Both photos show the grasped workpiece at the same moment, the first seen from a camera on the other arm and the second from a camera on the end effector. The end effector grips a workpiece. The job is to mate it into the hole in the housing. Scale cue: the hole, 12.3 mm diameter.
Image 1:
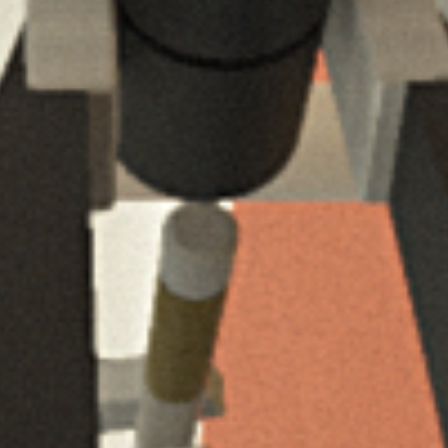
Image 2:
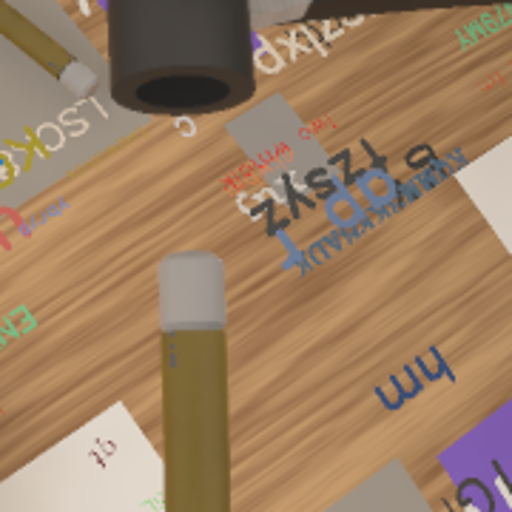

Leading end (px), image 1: [201, 227]
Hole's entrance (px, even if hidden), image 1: [202, 117]
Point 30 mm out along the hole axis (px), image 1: [181, 263]
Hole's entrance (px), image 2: [183, 92]
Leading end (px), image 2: [190, 255]
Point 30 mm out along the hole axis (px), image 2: [193, 319]
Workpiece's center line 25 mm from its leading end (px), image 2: [196, 453]
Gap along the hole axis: 21.6 mm
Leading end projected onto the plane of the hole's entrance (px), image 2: [182, 96]
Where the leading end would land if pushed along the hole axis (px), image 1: [219, 118]
